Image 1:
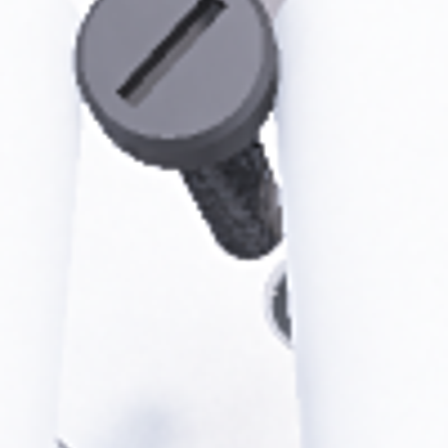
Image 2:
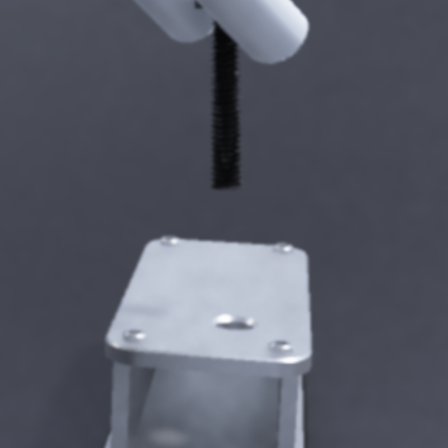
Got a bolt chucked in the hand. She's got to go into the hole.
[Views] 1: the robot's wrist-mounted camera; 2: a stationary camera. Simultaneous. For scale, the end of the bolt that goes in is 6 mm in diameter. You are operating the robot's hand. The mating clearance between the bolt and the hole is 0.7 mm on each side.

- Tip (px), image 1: (249, 222)
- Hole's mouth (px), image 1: (314, 302)
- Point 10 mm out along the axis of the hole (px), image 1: (315, 275)
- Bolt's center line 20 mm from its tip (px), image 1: (214, 143)
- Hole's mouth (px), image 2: (234, 323)
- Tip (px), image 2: (226, 188)
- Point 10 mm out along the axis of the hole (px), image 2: (237, 272)
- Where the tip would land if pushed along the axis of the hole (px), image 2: (220, 315)
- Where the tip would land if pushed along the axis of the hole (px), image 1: (257, 296)
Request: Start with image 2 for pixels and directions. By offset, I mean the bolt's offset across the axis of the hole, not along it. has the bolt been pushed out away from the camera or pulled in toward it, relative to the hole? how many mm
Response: pushed out away from the camera, 4.0 mm
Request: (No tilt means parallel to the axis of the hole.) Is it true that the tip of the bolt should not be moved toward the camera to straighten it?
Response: Yes
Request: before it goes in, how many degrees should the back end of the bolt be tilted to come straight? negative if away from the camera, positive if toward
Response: +4°
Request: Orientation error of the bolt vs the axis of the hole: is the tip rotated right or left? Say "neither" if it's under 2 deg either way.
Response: Right
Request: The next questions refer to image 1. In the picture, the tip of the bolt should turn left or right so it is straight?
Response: left
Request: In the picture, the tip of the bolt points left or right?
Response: right
